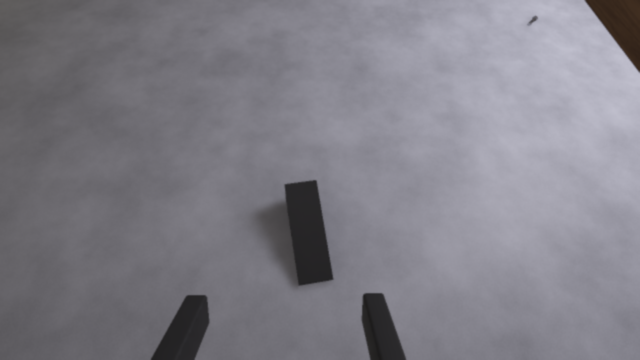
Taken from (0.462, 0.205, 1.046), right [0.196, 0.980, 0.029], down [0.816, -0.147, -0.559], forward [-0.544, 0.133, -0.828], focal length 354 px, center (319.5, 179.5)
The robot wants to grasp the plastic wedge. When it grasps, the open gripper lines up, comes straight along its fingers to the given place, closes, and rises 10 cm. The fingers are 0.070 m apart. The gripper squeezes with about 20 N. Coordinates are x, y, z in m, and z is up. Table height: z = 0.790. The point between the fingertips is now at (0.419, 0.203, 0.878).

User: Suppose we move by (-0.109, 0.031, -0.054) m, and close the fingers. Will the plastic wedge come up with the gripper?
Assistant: No.

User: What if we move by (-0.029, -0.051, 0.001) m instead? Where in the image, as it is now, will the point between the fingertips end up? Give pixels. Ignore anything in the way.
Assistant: (171, 269)

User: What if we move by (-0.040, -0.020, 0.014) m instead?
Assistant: (230, 224)

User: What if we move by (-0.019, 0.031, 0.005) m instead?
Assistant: (342, 253)

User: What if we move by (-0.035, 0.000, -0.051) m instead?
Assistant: (282, 274)
